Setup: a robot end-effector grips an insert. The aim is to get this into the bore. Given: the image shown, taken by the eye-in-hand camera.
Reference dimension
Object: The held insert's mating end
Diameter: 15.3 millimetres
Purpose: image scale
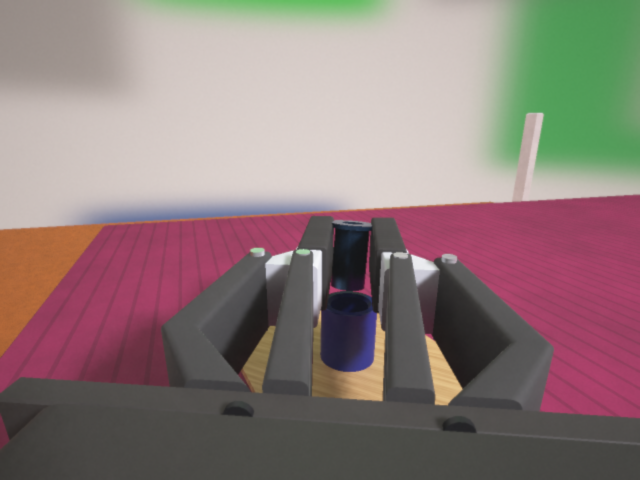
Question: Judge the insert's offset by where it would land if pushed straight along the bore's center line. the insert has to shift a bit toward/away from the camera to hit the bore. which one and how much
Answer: toward, 6.7 mm

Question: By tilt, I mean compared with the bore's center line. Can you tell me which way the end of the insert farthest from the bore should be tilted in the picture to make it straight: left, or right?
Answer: Left

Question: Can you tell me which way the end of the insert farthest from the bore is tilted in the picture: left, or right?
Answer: Right

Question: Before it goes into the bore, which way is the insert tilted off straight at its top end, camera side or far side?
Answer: Far side

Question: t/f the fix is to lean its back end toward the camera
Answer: true

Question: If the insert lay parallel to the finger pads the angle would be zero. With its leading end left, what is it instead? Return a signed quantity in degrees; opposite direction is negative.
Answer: 3.1

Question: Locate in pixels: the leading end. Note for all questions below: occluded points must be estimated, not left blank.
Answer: (347, 286)

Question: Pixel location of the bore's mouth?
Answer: (349, 302)

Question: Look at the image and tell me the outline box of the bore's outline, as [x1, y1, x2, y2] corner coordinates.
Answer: [330, 294, 368, 310]

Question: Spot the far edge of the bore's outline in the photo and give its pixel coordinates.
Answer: (349, 294)

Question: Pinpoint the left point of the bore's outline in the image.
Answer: (330, 301)

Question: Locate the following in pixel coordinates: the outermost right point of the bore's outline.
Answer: (368, 303)

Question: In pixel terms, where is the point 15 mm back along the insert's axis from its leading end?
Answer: (350, 253)

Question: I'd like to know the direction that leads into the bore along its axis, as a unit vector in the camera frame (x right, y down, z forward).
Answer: [-0.02, 0.96, 0.28]

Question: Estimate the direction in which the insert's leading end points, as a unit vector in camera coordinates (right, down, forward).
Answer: [-0.07, 0.99, 0.16]

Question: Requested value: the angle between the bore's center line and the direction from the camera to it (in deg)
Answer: 64.3

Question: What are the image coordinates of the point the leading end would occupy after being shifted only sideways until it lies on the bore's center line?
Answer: (349, 292)

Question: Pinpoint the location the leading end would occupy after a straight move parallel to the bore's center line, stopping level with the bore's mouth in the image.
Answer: (347, 295)
